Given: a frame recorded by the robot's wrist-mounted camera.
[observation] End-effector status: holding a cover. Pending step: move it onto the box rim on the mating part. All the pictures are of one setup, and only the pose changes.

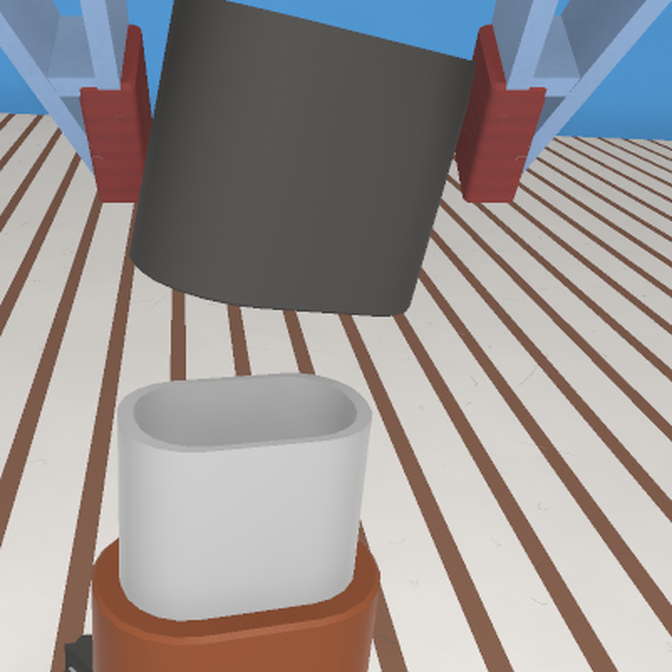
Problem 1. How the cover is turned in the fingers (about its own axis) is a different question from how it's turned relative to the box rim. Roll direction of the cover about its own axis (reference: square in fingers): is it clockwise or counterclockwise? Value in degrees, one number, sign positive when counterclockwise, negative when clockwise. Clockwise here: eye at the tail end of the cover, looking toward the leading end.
27
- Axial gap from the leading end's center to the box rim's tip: 14 mm

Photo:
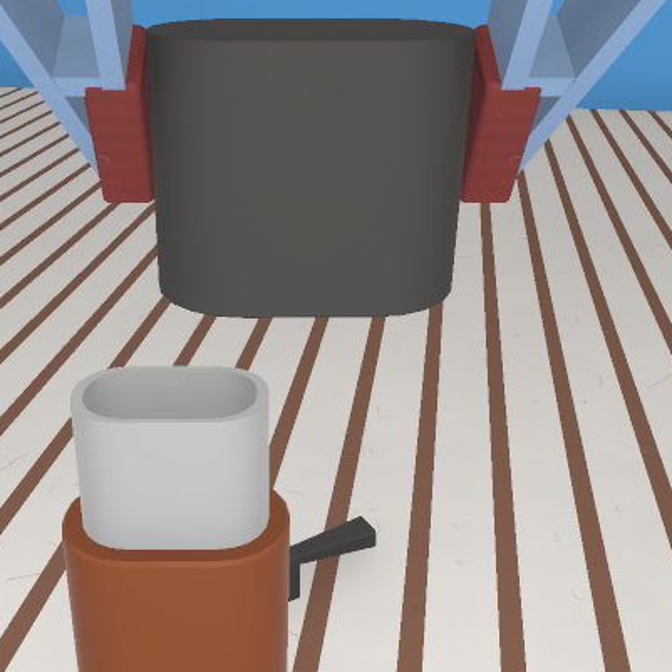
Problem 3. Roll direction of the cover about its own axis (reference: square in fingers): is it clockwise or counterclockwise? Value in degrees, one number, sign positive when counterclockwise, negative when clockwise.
1
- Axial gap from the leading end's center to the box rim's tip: 27 mm
